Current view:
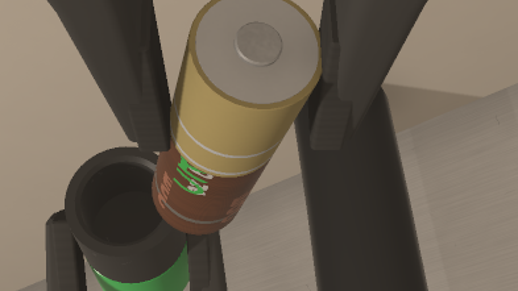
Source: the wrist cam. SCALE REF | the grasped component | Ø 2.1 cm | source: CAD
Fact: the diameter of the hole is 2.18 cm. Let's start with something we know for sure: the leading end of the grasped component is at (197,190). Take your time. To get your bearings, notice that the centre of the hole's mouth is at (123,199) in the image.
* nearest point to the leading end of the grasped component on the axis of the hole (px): (116,179)
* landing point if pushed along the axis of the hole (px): (199,210)
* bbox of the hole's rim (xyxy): [79, 159, 166, 241]
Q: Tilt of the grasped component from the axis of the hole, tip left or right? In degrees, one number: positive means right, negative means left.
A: -9
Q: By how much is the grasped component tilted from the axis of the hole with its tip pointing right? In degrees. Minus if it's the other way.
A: -9
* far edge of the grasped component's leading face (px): (187,148)
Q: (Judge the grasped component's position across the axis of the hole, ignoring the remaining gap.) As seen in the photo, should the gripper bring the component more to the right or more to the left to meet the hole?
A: It should bring it more to the left.
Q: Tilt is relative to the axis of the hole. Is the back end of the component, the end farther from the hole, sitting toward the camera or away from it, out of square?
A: Toward the camera
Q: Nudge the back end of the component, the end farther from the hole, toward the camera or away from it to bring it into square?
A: Away from it
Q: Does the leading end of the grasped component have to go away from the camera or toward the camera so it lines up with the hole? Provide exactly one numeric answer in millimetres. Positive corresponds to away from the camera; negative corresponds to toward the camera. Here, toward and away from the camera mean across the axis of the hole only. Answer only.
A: 7.7
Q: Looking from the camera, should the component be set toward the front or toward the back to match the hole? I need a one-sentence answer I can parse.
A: It should be set toward the back.
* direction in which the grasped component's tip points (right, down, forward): [-0.12, 0.42, 0.90]
